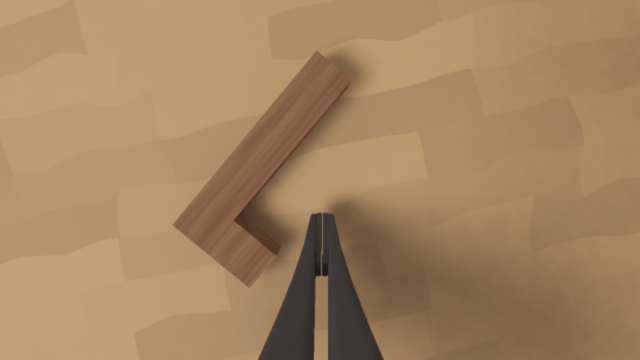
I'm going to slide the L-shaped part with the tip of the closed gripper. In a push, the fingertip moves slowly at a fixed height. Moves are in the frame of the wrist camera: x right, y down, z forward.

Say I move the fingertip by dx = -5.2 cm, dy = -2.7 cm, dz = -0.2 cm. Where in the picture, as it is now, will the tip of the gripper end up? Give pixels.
(184, 150)

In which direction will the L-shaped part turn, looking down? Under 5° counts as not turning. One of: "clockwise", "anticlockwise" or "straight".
clockwise
